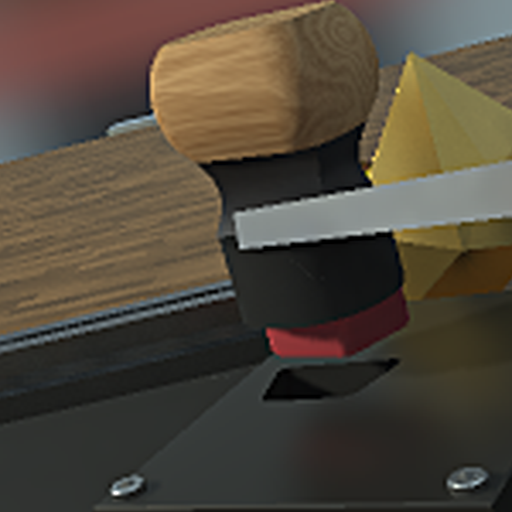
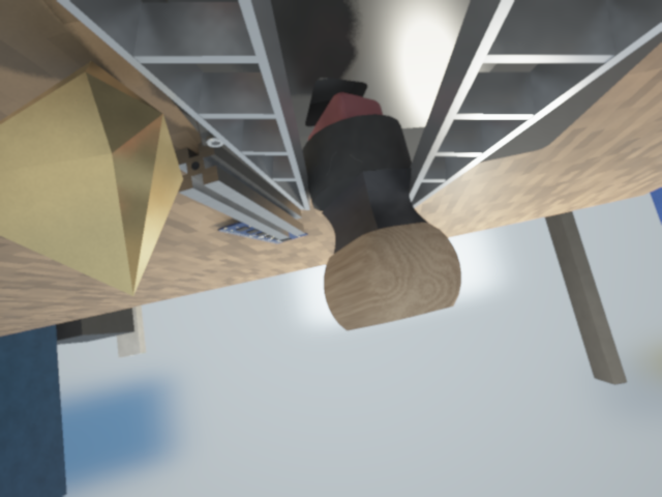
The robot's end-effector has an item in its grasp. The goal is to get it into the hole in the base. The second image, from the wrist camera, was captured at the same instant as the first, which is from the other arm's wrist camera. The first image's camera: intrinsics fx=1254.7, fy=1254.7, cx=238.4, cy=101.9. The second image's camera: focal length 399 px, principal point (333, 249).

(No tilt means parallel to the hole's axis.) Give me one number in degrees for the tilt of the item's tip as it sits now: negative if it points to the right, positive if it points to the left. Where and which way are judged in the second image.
+2.1°
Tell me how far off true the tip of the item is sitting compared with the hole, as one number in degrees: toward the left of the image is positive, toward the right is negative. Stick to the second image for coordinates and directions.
2.1°
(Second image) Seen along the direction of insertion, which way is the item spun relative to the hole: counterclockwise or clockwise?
It's spun clockwise.
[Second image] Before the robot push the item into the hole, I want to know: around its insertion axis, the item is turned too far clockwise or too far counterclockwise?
Too far clockwise
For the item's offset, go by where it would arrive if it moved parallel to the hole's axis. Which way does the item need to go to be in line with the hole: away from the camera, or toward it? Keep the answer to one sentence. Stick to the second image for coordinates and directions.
It needs to go away from the camera.
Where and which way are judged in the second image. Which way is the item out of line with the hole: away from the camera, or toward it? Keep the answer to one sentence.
It is out of line toward the camera.
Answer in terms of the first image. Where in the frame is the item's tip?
(334, 338)
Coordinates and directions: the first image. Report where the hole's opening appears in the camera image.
(323, 380)
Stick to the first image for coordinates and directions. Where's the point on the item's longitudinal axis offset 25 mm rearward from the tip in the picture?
(304, 232)
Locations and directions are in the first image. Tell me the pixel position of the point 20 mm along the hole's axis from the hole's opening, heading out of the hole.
(300, 296)
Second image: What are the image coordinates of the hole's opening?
(335, 103)
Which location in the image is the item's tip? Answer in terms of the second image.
(343, 118)
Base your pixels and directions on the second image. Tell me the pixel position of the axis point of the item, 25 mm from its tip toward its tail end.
(360, 183)
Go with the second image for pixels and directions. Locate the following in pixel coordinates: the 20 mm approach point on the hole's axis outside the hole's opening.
(346, 152)
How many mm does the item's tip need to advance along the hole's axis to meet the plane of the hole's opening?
9.5 mm
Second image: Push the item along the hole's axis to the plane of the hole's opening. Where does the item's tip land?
(338, 94)
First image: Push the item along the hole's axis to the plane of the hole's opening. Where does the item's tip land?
(345, 379)
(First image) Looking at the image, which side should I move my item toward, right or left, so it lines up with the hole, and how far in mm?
Left, 4.7 mm
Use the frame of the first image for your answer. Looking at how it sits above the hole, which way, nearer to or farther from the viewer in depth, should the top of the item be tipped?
Away from the viewer
